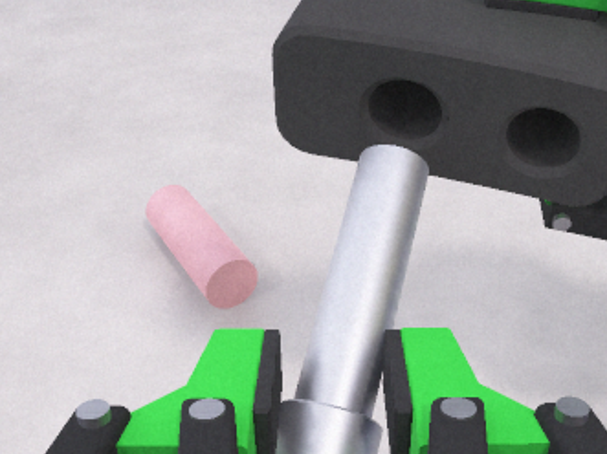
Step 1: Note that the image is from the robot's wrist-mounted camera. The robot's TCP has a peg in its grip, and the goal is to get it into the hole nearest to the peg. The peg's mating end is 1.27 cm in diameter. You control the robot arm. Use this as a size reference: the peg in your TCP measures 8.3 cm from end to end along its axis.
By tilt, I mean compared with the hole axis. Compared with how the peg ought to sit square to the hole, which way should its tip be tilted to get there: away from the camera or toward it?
Away from the camera
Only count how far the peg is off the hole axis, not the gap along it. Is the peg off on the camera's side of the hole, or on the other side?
the other side
